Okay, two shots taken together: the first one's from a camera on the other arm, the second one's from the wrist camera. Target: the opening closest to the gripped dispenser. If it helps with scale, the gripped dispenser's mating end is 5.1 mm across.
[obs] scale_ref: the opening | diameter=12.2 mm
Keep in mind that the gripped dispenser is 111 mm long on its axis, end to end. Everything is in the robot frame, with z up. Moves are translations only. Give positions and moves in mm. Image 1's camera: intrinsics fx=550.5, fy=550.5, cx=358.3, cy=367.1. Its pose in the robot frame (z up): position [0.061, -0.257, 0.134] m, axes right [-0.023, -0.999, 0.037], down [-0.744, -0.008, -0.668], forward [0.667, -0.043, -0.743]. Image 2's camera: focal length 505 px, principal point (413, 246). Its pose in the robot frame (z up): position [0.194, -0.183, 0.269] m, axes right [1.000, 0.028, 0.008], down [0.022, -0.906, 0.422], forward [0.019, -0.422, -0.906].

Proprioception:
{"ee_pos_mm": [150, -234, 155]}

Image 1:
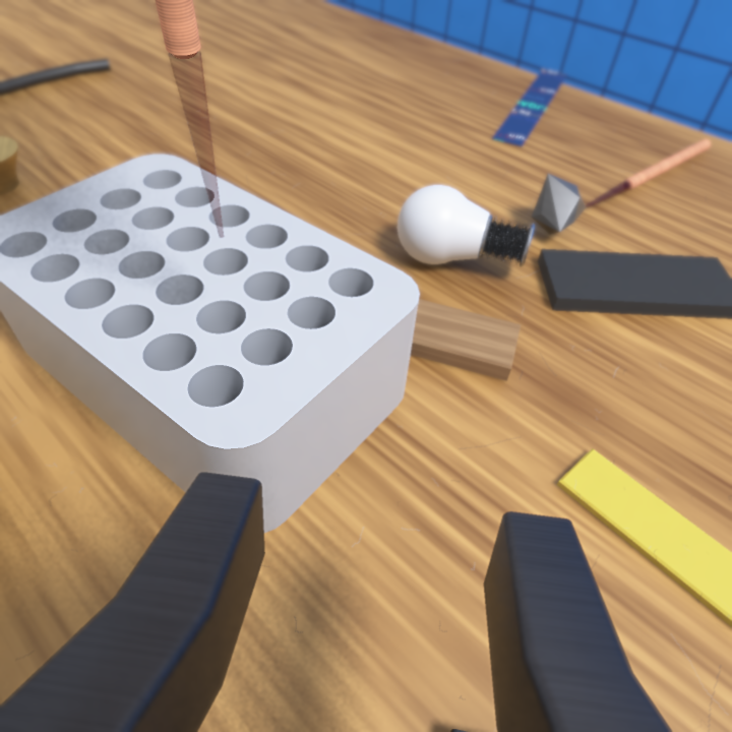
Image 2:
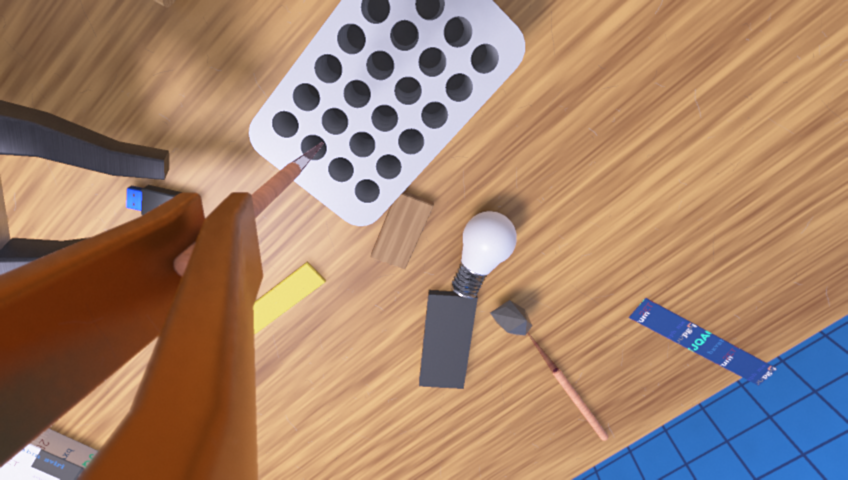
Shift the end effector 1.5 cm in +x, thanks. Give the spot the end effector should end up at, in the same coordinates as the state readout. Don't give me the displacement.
[165, -234, 155]

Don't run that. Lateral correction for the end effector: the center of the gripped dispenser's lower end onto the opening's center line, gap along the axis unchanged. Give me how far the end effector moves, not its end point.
[2, 4, 0]
